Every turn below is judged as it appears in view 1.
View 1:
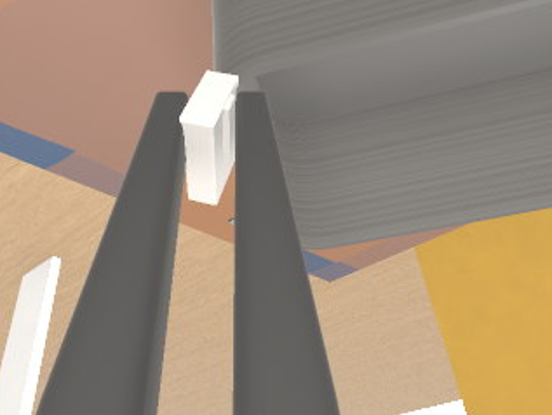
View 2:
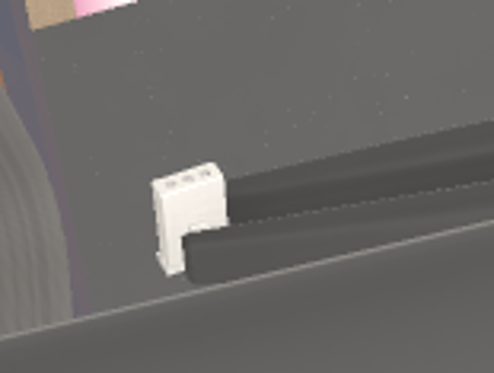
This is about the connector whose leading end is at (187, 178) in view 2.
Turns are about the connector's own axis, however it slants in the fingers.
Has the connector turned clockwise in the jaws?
Yes

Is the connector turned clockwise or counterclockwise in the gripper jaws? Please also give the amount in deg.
Clockwise, 16°

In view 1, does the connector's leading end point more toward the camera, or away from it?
Away
